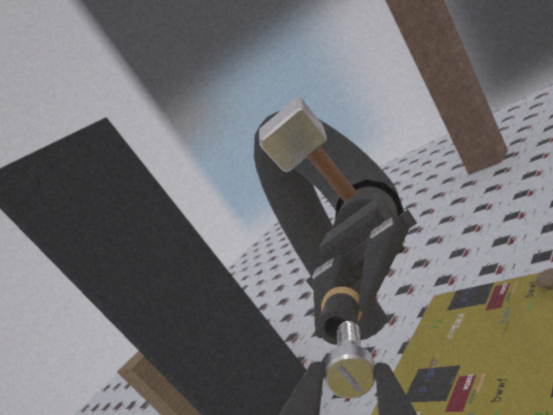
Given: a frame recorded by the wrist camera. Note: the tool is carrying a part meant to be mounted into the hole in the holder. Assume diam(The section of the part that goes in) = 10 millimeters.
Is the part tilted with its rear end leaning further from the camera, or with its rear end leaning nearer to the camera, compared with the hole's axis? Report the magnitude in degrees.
0°
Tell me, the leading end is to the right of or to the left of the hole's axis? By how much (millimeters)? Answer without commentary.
Right, 6 mm
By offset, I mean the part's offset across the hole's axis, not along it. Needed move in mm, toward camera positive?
-3 mm
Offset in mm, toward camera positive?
3 mm
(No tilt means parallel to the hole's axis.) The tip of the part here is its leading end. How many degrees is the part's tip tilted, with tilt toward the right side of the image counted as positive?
-6°
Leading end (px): (348, 330)
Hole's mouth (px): (336, 328)
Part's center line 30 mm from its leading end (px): (349, 366)
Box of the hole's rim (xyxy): [323, 316, 349, 339]
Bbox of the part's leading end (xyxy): [337, 320, 359, 340]
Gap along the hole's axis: 5 mm
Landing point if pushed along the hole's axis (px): (349, 326)
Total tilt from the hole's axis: 6°
